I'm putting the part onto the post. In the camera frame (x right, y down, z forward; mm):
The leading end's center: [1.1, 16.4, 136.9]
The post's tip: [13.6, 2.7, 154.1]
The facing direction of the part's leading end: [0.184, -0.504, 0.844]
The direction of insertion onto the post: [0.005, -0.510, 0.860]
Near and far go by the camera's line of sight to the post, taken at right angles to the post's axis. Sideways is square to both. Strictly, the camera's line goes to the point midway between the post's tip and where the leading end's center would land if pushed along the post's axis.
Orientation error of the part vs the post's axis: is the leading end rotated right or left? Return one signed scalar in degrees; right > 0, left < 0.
10

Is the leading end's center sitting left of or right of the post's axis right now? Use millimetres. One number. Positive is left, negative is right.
13

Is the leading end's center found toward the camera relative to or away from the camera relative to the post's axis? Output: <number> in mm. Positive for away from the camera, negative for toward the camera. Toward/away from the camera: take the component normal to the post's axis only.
2
